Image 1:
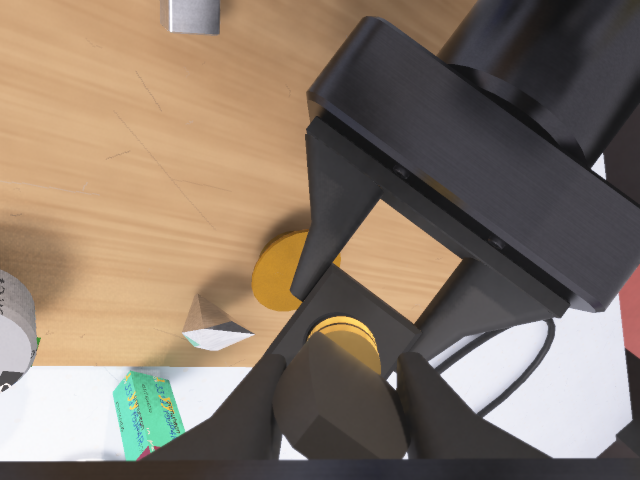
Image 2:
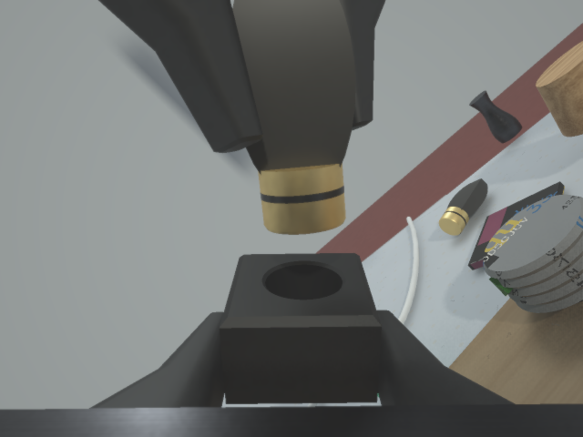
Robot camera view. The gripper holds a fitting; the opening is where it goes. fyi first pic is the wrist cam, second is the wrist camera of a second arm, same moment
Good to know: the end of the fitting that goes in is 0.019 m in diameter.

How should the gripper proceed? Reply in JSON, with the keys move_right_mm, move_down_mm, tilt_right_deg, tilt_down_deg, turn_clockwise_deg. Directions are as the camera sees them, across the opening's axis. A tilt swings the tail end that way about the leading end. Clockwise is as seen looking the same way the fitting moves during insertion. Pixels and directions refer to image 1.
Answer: {"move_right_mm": -1.1, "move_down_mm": 2.2, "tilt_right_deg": 0, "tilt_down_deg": -7, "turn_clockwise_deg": 0}
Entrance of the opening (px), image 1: (336, 346)
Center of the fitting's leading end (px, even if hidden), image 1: (341, 350)
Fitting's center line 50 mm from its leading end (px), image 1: (342, 449)
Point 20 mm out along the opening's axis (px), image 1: (336, 362)
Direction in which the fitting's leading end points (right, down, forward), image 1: [0.03, -0.11, 0.99]
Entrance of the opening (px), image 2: (303, 278)
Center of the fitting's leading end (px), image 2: (305, 223)
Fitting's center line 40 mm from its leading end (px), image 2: (288, 39)
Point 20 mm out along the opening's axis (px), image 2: (302, 201)
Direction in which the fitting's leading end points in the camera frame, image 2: [0.09, 0.97, 0.24]
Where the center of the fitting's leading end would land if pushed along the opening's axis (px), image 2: (305, 283)
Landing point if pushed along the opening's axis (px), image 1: (340, 339)
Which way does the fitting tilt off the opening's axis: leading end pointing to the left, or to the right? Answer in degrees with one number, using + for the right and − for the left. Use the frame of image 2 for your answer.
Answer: 4
